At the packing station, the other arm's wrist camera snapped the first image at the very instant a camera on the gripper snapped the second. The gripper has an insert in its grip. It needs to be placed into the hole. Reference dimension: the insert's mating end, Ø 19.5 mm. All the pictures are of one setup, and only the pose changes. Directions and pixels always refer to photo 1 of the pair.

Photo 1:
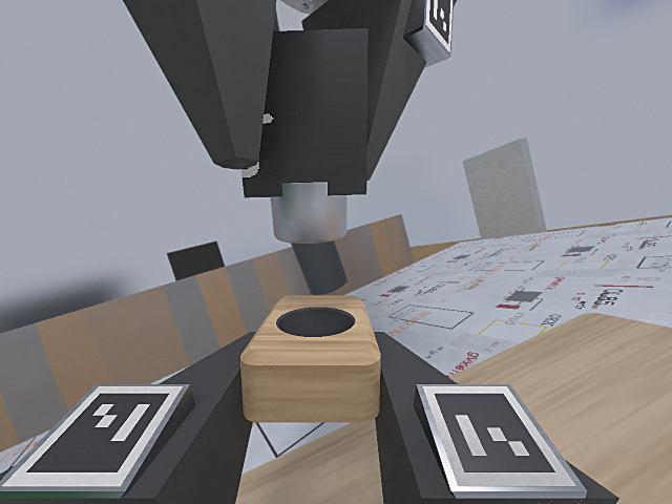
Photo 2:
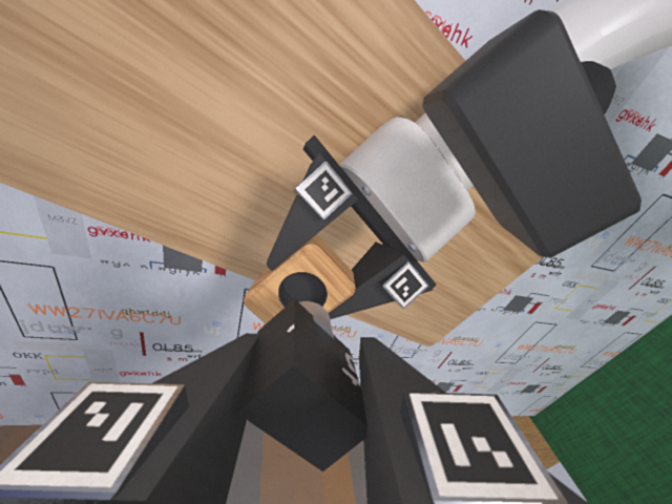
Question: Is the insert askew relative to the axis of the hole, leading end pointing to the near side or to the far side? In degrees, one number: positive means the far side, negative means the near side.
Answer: 9

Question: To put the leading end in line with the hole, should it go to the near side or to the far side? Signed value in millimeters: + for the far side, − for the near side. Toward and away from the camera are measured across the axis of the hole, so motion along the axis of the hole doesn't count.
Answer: 4.3

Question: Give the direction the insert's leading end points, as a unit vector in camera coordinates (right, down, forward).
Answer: [0.03, 0.96, 0.28]

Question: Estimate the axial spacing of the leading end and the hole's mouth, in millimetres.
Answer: 25.5 mm

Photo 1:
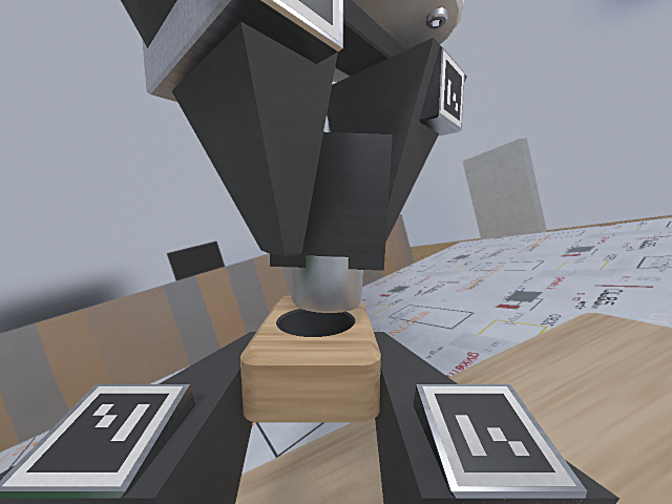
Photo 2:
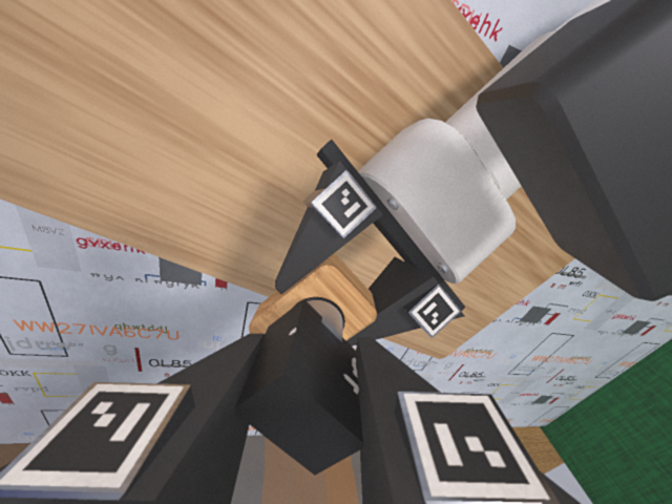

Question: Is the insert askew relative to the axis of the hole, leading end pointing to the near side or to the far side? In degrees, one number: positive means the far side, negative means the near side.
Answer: 0

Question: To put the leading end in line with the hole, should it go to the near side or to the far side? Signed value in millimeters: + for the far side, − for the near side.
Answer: 4.0

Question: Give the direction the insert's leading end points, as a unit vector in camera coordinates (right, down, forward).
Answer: [-0.04, 0.99, 0.13]

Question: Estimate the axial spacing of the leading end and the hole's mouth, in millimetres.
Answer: 7.0 mm

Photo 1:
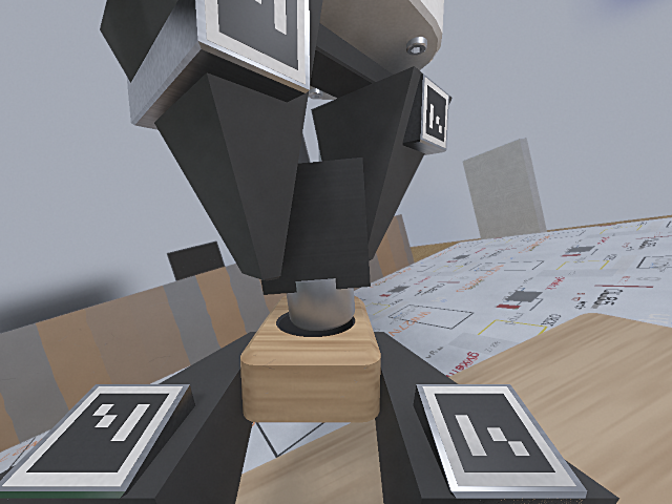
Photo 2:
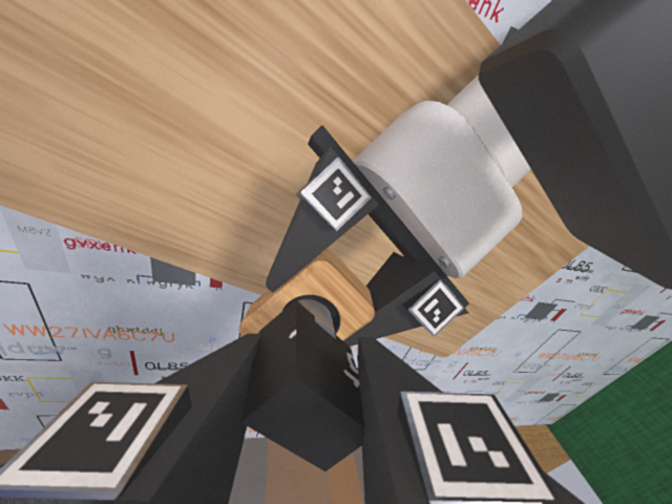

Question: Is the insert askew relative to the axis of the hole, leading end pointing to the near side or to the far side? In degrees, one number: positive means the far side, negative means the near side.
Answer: 6

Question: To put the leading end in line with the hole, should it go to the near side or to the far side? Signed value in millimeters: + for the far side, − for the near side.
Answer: -0.4

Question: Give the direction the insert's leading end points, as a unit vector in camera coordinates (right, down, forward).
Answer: [0.09, 0.97, 0.24]

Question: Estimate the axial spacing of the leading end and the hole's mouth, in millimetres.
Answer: 1.5 mm

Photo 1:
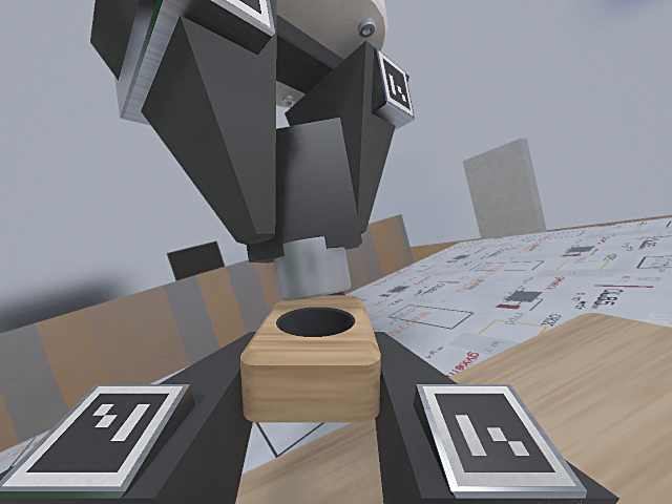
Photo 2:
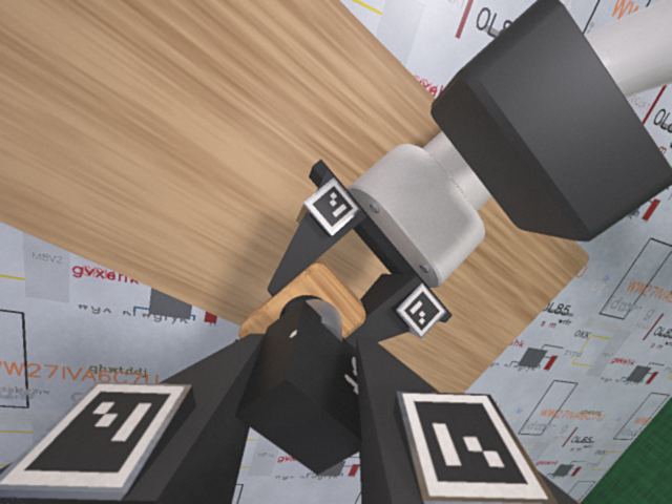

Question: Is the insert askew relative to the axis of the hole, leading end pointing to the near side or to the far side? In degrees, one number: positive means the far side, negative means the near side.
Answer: -12

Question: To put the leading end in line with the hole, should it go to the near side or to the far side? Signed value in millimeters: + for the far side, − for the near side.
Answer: 6.1

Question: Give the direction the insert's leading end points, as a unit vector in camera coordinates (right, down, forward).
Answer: [0.17, 0.98, -0.06]

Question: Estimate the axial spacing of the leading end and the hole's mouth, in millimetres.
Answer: 9.7 mm
